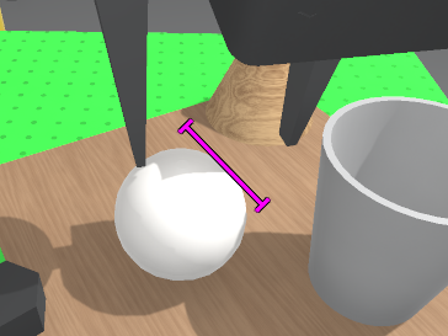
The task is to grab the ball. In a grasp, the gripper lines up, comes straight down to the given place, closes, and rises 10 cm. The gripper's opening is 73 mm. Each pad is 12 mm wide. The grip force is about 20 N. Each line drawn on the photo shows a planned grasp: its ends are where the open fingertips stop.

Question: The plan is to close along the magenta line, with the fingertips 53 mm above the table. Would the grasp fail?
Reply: Yes
